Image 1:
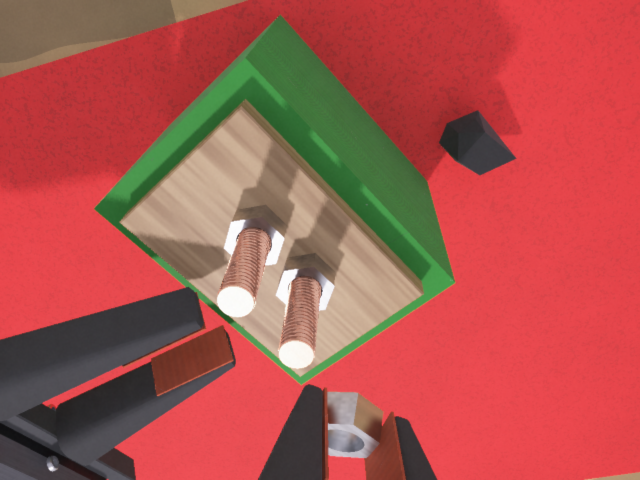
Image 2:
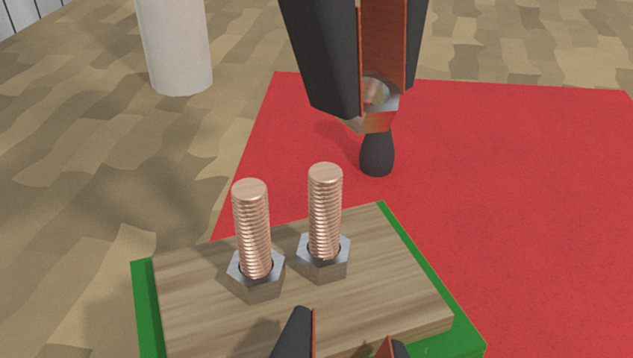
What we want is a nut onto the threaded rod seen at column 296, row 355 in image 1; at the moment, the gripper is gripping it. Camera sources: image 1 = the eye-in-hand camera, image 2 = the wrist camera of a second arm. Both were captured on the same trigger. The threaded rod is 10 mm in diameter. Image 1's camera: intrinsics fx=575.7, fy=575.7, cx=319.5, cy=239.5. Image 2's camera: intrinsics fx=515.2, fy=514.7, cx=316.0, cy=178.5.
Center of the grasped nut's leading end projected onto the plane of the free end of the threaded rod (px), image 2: (359, 150)
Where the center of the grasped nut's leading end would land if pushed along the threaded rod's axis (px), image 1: (347, 373)

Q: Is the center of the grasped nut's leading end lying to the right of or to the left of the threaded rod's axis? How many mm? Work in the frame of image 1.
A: Right, 13.8 mm
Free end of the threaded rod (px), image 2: (325, 171)
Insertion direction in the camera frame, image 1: [0.05, -0.48, 0.87]
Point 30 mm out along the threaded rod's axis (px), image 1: (283, 445)

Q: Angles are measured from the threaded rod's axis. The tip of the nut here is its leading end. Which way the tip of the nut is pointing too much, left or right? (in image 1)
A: It points too much to the right.
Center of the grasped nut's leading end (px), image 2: (362, 112)

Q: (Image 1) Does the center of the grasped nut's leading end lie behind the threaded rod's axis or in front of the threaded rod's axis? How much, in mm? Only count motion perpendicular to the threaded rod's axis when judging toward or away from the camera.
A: Behind, 4.8 mm

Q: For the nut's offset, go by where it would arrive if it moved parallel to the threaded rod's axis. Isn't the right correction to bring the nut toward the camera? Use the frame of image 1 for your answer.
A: Yes
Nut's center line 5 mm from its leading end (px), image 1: (343, 427)
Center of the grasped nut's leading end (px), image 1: (346, 408)
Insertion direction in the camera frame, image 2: [-0.01, 0.79, 0.62]
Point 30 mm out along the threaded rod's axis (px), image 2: (327, 74)

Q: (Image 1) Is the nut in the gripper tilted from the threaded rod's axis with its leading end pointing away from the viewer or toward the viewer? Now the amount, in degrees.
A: Toward, 16.3°

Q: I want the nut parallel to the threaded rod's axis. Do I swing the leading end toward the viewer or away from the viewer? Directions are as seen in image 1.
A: Away
